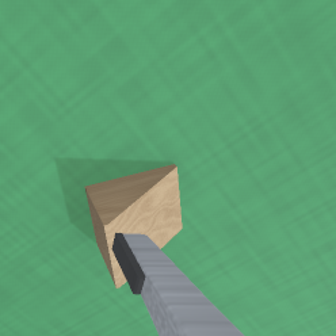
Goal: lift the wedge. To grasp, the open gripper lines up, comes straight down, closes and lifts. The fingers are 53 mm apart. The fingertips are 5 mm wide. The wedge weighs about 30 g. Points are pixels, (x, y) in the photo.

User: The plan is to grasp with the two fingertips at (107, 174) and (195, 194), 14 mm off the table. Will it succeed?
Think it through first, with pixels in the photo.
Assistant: Way in: clear.
The fingers overlap it by 3 mm from their tips.
They meet a corner or a slope.
That's too steep for friction to hold.
Answer: No
